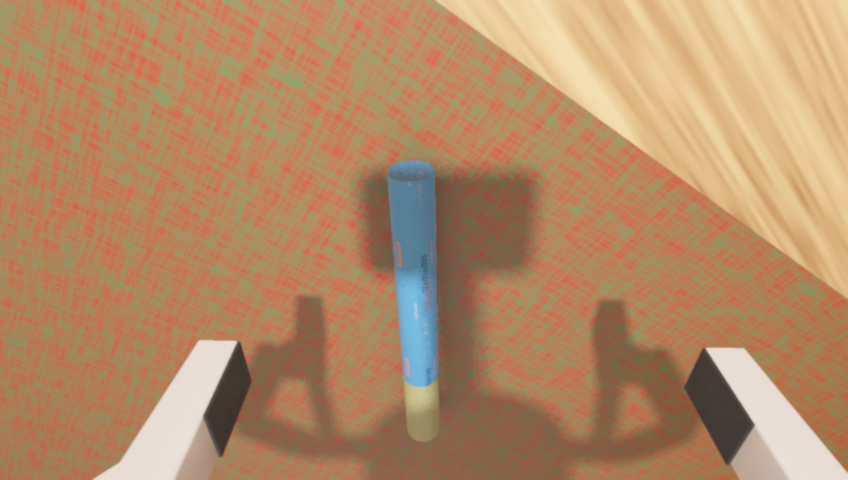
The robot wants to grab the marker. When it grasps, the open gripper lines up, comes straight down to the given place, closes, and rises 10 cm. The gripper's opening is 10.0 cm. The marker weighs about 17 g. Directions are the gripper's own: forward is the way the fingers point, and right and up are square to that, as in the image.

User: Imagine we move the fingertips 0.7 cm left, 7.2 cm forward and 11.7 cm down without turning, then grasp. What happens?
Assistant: It's held firmly, and lifts cleanly.

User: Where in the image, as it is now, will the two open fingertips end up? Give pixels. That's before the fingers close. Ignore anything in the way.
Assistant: (327, 413) and (532, 416)

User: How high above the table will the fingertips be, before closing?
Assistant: 0.8 cm

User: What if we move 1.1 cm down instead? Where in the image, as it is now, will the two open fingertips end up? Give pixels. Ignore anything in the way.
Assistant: (256, 394) and (677, 400)

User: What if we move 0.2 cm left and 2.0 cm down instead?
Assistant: (253, 415) and (658, 422)
